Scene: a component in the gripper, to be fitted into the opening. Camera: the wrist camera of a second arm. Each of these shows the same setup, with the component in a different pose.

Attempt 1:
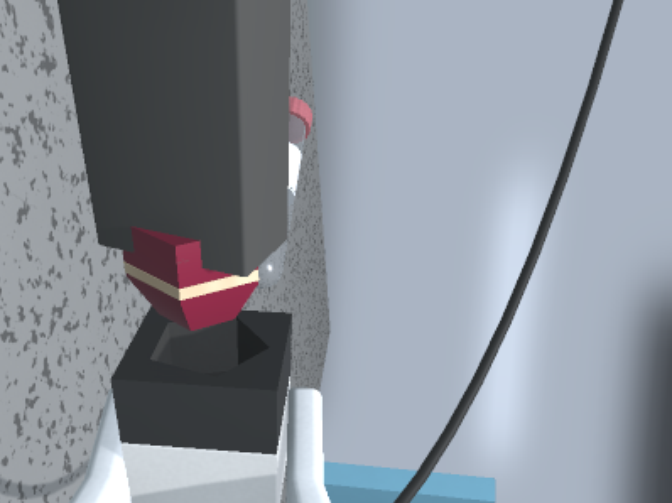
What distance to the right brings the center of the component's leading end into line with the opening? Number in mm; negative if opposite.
1
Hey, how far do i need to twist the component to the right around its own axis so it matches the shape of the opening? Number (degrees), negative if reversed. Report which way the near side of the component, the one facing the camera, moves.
18
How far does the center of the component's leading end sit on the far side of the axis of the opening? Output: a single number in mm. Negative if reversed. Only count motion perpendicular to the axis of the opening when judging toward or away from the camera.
-4
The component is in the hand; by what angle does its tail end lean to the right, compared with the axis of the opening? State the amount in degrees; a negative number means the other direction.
-1

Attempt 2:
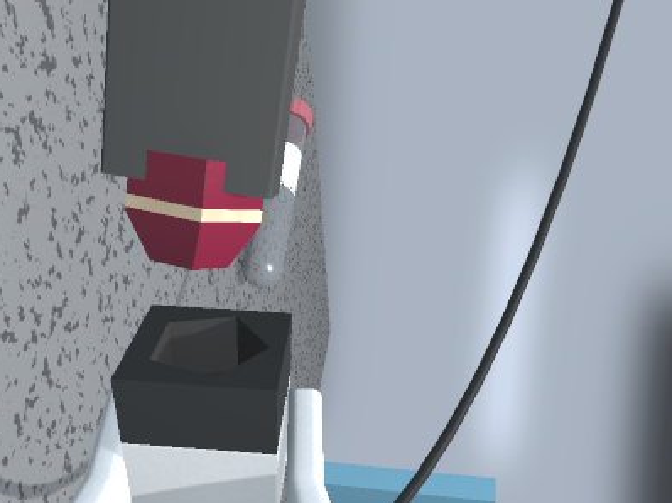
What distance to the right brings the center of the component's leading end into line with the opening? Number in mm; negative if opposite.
2
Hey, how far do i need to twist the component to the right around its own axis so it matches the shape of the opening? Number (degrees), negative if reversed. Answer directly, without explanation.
0
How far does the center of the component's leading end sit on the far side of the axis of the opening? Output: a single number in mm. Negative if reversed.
-2
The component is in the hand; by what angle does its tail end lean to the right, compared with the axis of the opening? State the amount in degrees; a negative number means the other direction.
9

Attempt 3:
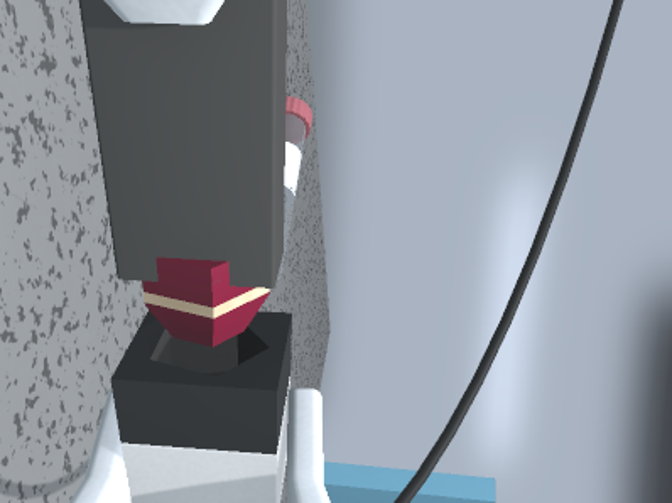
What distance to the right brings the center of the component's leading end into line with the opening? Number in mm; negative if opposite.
0
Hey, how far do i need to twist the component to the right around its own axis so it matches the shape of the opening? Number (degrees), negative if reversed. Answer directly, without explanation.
0
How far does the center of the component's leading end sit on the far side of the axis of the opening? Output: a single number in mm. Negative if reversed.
0
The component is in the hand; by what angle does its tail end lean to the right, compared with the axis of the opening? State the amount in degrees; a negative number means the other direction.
0
